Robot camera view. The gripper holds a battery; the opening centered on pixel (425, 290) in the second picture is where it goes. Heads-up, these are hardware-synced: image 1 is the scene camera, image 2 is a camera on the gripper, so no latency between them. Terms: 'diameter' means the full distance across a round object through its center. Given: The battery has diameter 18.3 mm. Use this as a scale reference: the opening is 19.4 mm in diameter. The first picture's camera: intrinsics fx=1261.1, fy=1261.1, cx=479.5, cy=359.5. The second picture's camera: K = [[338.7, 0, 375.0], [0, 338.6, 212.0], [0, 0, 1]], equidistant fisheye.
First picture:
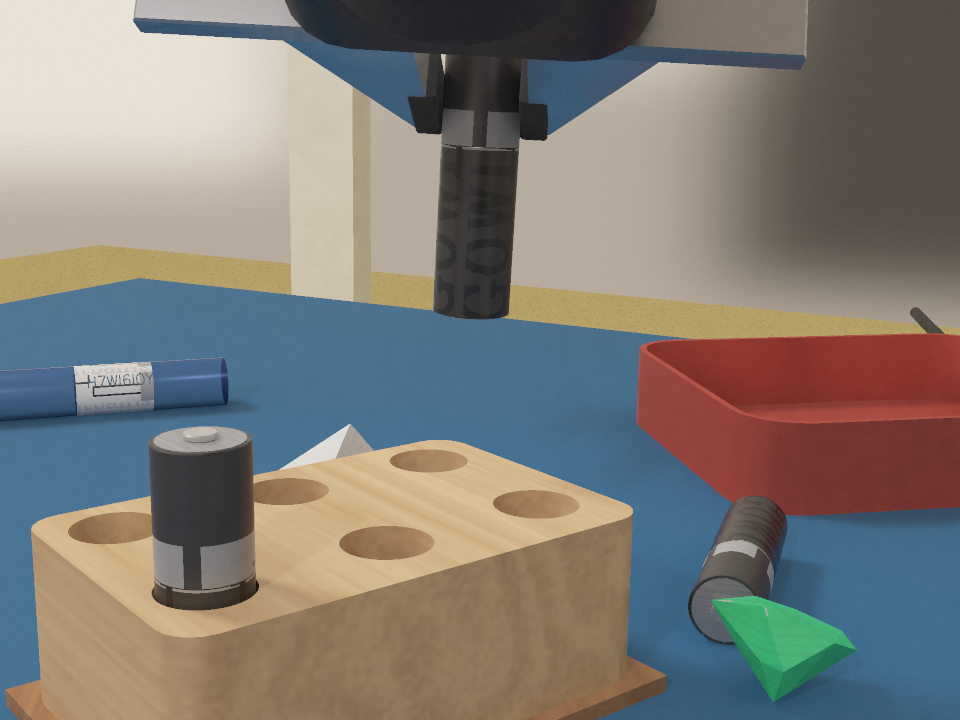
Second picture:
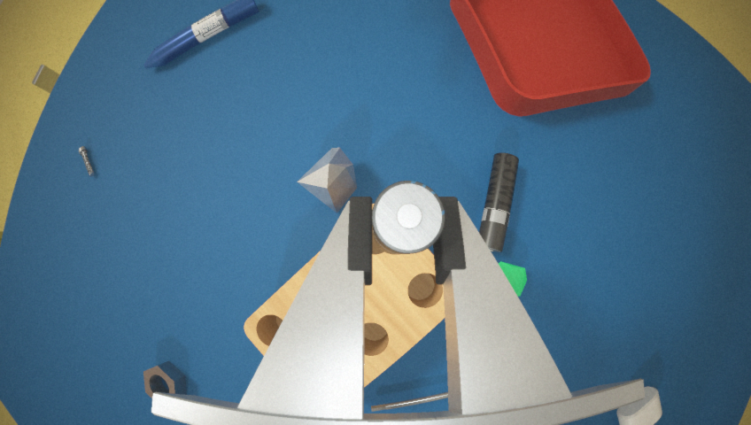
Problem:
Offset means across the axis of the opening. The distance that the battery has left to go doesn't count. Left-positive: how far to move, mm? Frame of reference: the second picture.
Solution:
-17.5 mm
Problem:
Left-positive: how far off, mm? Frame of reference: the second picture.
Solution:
17.5 mm
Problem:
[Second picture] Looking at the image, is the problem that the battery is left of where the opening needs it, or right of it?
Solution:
It's left of it.
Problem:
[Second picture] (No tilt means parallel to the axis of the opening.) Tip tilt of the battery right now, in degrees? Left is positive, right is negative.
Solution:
+2.4°
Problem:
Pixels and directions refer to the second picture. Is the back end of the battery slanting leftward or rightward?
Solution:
It slants rightward.
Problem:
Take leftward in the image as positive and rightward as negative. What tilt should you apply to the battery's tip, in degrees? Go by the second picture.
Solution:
-2.4°
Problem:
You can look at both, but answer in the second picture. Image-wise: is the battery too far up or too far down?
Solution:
Too far up
